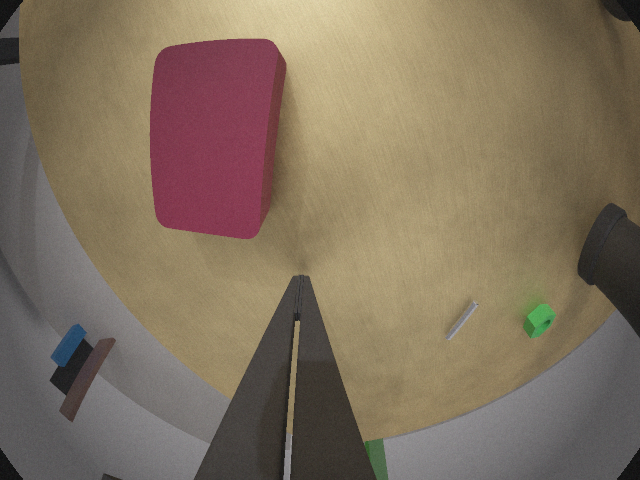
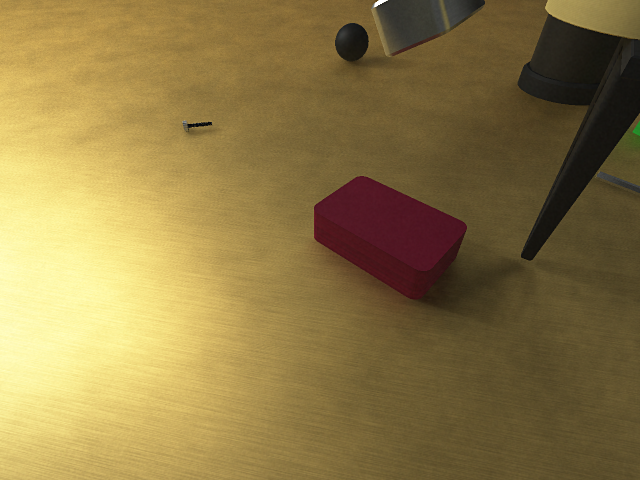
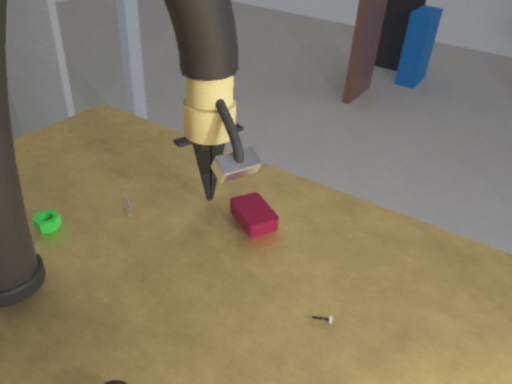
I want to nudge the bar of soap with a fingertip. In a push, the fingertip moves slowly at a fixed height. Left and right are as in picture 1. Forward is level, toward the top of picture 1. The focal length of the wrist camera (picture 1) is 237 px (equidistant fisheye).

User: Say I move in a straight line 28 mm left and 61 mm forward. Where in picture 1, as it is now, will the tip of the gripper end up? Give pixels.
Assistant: (234, 167)

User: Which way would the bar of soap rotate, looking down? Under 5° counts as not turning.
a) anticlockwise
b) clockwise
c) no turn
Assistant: c
